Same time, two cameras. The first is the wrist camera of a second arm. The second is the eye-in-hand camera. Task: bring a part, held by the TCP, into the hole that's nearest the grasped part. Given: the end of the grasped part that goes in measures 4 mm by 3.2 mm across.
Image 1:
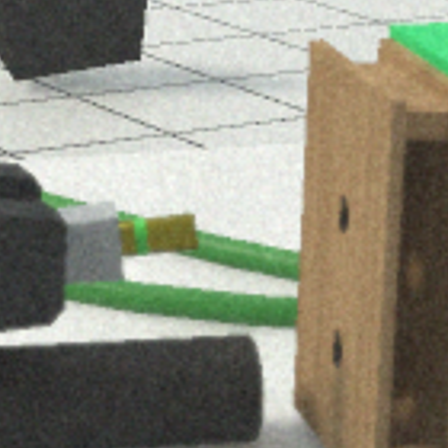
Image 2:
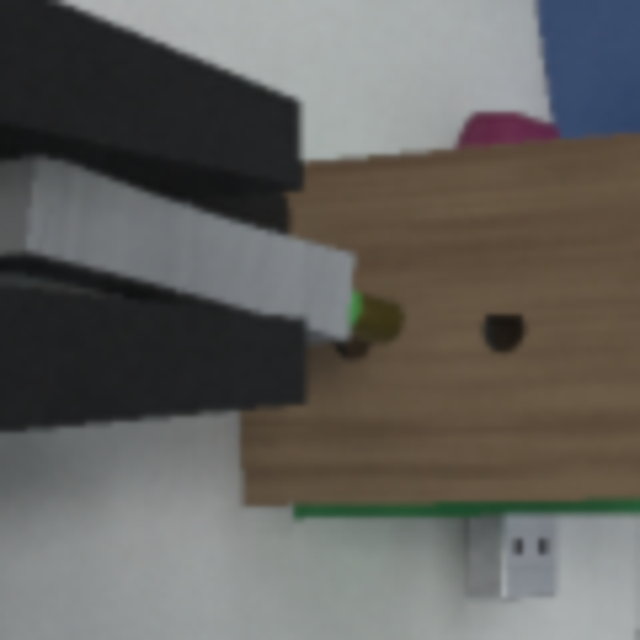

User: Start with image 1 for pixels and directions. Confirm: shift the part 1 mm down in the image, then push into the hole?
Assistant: No. That move goes the wrong way. Tilt the part's tail end 5 degrees up in the image and 10 degrees toward the camera, pivoting on its tip. Move the part 1 mm up in the image. Then slide it straight in.
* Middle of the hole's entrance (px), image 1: (343, 214)
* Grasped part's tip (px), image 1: (195, 230)
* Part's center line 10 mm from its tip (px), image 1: (103, 241)
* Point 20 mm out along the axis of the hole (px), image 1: (165, 219)
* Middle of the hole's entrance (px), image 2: (503, 329)
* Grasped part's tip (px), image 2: (385, 320)
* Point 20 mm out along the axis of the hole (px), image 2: (376, 316)
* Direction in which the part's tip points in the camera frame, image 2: [0.50, 0.15, 0.85]
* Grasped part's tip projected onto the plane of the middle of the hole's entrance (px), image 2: (490, 330)
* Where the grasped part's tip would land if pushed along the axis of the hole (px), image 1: (342, 226)
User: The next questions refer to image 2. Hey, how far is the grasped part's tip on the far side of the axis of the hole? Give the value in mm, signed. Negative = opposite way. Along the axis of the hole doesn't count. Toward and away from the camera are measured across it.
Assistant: 1
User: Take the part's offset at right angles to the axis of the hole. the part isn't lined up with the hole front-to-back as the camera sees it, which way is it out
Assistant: back, away from the camera
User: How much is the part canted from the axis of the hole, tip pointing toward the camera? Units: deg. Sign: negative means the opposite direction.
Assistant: 8
